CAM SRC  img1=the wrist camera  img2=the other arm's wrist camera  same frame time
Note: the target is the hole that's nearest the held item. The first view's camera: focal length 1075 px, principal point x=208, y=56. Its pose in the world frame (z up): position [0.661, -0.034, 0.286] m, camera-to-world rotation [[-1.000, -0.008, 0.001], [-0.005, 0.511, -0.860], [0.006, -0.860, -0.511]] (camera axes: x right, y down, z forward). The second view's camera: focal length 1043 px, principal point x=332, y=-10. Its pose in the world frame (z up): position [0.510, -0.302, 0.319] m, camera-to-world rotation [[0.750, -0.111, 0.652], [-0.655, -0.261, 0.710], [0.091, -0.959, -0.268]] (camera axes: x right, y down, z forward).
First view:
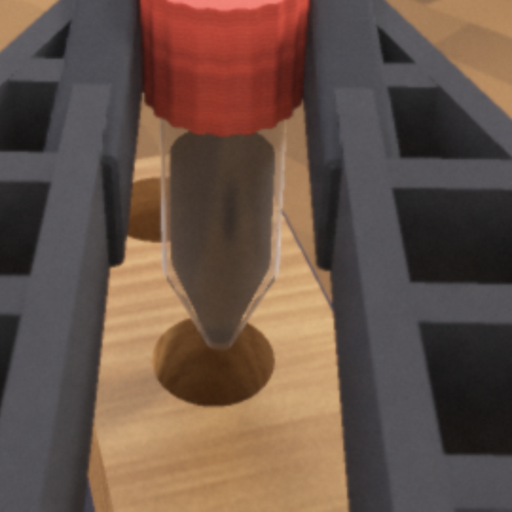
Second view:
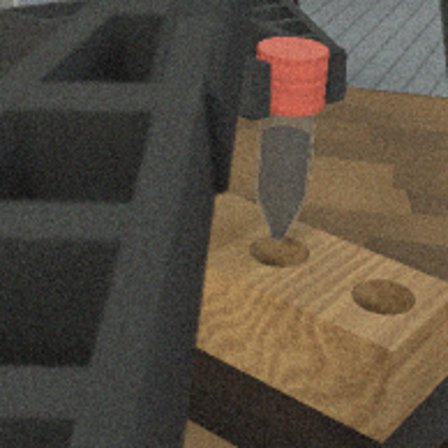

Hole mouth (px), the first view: x=213, y=358
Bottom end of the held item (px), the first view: x=219, y=339
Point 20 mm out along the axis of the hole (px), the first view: x=214, y=231
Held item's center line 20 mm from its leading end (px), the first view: x=221, y=208
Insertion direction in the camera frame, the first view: [-0.01, 0.86, 0.51]
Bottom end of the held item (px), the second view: x=277, y=238
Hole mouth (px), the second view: x=279, y=251
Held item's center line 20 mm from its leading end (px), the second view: x=283, y=164
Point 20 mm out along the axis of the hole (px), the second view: x=285, y=177
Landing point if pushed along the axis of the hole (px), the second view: x=276, y=251
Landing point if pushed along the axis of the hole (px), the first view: x=219, y=360

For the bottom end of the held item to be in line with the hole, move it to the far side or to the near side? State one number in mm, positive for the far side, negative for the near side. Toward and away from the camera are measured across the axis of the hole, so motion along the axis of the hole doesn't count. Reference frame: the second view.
0.3
